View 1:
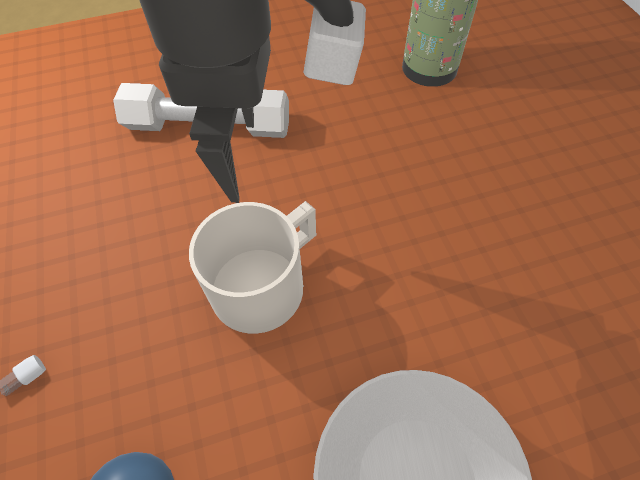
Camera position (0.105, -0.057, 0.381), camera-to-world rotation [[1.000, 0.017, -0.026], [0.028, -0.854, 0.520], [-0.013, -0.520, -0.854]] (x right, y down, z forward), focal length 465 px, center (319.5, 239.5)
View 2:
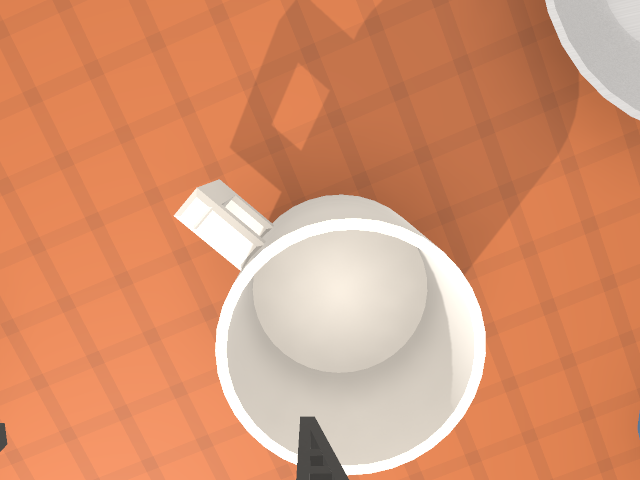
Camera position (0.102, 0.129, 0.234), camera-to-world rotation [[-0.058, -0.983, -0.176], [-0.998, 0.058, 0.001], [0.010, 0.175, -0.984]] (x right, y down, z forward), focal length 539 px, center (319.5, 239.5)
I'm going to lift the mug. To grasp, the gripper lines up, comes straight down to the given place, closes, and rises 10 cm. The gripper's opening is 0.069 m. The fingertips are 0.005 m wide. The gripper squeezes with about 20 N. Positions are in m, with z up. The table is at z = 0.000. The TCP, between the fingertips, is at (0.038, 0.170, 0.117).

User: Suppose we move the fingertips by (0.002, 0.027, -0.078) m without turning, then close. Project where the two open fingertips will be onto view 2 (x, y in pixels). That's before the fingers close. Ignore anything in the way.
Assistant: (50, 323) and (234, 320)

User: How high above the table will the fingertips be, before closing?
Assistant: 0.039 m

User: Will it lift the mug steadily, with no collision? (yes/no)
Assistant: no
